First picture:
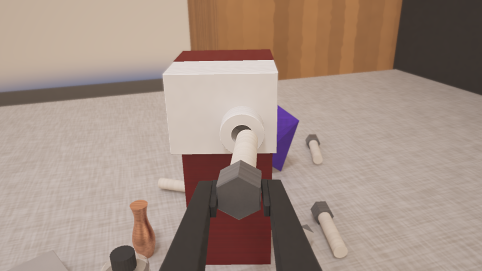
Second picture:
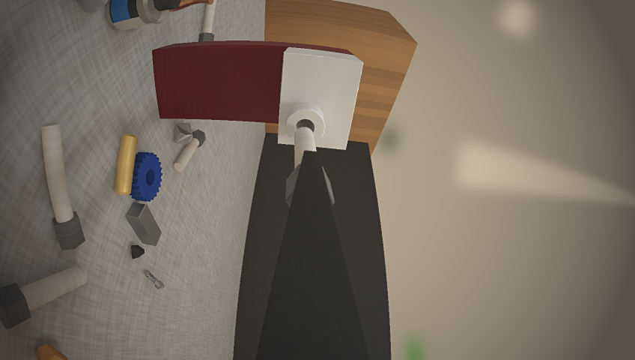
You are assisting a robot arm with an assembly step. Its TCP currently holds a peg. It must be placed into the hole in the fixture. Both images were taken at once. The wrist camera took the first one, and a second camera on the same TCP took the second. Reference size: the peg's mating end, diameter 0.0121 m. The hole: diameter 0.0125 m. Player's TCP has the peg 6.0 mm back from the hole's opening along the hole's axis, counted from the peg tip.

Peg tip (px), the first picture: (247, 139)
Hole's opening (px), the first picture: (242, 135)
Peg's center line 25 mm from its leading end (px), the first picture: (244, 157)
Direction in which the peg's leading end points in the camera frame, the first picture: [0.07, -0.34, 0.94]
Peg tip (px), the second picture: (303, 135)
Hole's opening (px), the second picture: (305, 127)
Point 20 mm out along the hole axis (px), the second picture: (304, 142)
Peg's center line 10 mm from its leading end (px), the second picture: (304, 142)
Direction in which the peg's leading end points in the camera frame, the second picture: [-0.08, -0.56, 0.82]
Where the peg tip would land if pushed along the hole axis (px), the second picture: (303, 131)
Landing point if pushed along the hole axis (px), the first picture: (247, 135)

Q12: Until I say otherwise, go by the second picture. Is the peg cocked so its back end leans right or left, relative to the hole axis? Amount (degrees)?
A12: 3° right

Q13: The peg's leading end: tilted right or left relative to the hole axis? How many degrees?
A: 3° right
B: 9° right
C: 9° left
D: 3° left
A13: D

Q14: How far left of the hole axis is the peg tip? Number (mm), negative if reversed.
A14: 1

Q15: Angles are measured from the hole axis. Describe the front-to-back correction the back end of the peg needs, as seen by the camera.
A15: Leaning away from the camera

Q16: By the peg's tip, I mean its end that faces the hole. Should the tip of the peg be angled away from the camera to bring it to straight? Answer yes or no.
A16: no

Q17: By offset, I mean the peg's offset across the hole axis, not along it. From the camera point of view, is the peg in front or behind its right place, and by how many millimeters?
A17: Behind, 3 mm
